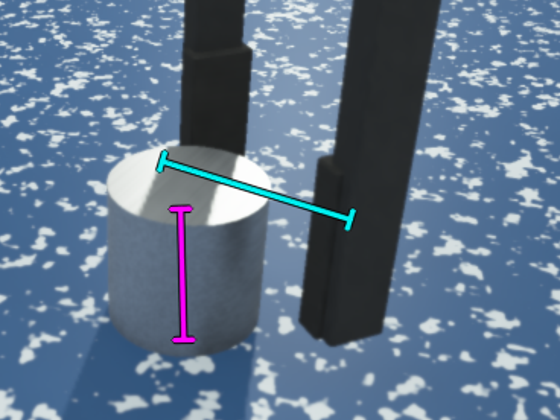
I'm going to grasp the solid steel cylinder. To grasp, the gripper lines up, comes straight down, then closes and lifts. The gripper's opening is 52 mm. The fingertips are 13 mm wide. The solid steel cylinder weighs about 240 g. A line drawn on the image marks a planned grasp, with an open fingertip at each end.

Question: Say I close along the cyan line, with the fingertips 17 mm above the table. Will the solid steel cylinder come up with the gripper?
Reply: No.
